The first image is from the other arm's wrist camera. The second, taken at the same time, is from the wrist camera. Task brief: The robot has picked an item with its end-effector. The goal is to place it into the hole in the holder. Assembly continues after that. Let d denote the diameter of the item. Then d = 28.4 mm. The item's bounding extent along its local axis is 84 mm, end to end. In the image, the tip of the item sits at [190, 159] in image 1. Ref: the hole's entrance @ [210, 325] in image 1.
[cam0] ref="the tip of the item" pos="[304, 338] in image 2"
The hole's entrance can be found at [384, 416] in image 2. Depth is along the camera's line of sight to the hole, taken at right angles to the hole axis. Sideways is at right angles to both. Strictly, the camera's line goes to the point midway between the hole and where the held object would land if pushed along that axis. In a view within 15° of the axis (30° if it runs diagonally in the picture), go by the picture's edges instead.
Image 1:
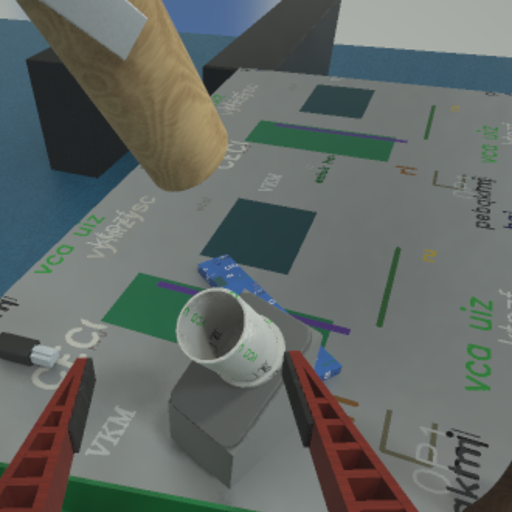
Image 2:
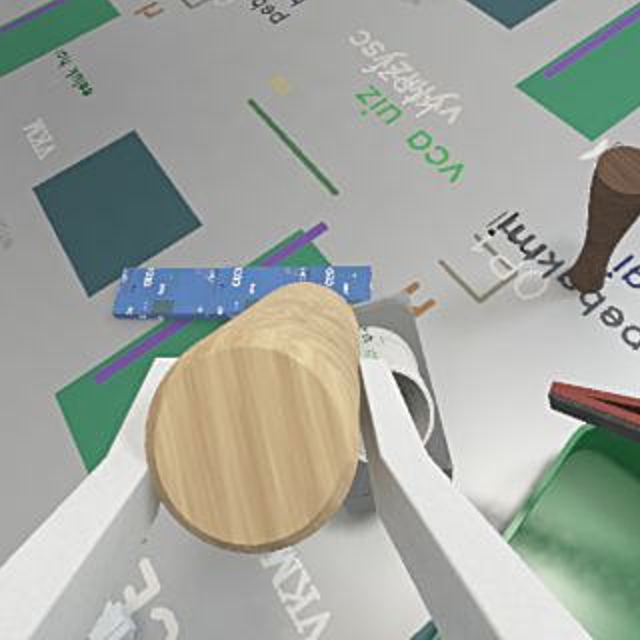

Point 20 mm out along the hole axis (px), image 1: [188, 309]
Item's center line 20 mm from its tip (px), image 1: [162, 113]
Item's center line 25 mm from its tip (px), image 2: [294, 356]
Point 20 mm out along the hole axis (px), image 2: [393, 441]
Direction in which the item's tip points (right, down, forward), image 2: [0.06, 0.11, 0.99]
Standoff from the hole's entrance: 45.4 mm
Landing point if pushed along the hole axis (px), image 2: [304, 303]
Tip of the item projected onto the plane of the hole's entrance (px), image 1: [239, 222]

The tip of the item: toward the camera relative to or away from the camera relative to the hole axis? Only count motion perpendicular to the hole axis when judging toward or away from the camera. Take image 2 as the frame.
Toward

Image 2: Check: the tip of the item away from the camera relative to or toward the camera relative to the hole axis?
Toward

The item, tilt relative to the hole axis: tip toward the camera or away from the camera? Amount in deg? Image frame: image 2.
Away, 6°

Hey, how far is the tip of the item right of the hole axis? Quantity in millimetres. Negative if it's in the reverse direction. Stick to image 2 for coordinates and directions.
-17.7

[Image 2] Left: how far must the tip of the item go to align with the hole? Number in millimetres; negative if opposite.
-17.7

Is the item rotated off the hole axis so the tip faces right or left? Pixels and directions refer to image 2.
Right
